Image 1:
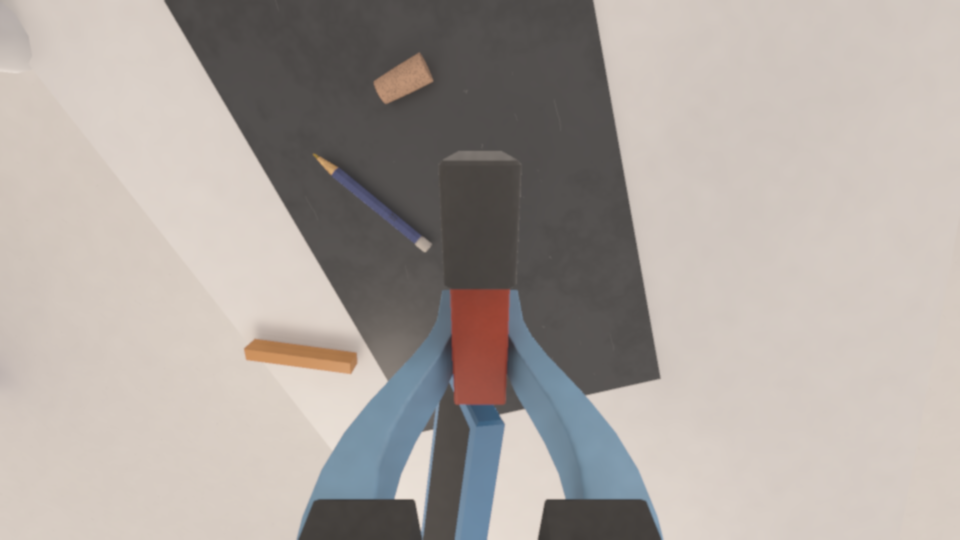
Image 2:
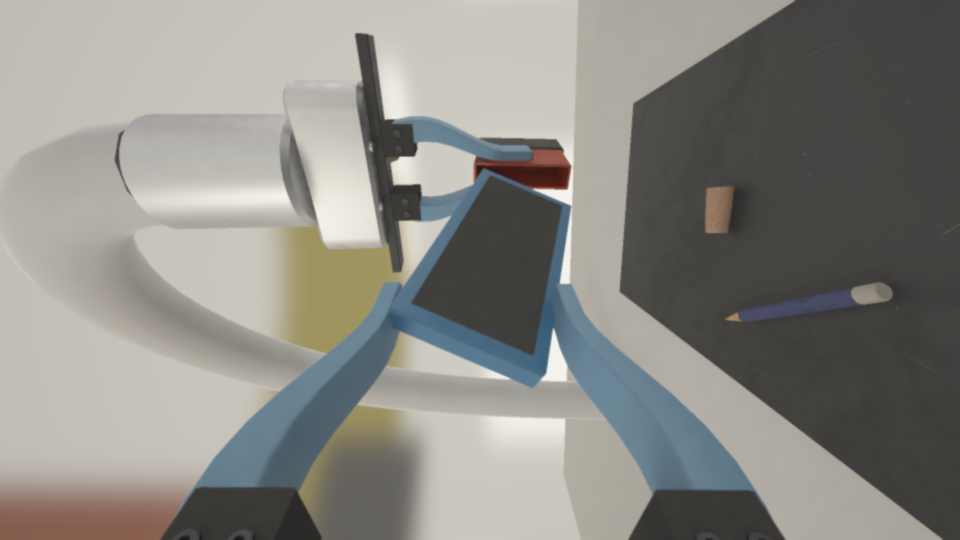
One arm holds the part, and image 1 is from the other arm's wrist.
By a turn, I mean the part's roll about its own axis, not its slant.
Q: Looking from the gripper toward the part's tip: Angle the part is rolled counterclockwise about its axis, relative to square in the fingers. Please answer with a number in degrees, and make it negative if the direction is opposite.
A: -16

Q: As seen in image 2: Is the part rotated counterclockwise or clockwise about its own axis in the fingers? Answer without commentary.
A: clockwise

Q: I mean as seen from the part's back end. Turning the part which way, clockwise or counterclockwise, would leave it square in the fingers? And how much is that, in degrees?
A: counterclockwise, 16°
